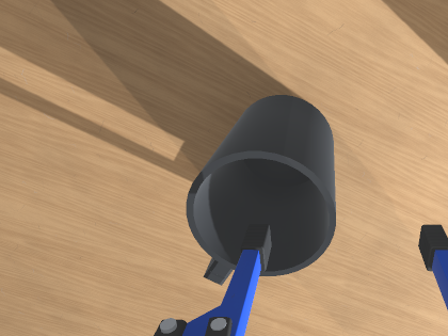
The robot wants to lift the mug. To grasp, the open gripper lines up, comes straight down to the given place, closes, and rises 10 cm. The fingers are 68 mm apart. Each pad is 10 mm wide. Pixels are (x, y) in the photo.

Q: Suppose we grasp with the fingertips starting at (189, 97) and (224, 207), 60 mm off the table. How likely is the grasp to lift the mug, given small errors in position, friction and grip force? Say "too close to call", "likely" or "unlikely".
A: unlikely
